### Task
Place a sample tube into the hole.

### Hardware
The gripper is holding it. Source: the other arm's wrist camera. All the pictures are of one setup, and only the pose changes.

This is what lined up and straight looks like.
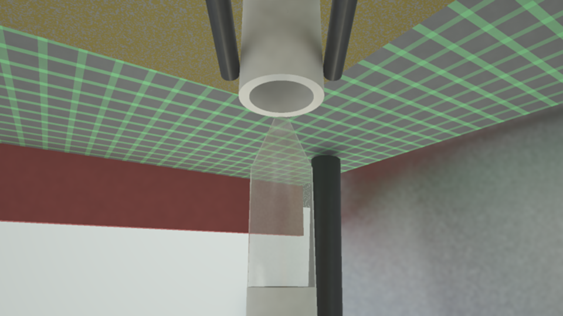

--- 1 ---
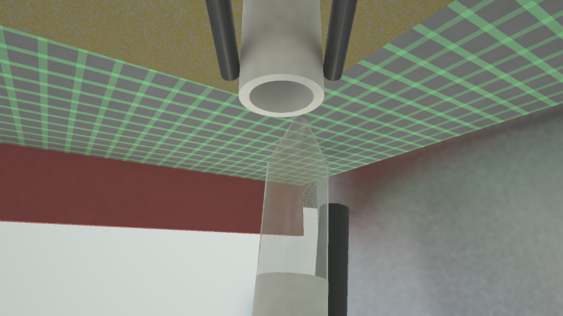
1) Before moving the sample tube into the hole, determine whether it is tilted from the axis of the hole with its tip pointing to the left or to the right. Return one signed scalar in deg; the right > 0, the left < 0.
4

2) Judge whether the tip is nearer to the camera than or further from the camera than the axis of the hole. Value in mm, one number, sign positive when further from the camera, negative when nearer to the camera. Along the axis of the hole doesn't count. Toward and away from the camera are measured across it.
4.4

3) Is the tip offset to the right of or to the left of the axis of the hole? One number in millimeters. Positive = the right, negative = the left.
6.6

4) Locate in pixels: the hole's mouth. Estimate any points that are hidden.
[281, 98]

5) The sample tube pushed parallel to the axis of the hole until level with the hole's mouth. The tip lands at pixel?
[299, 103]
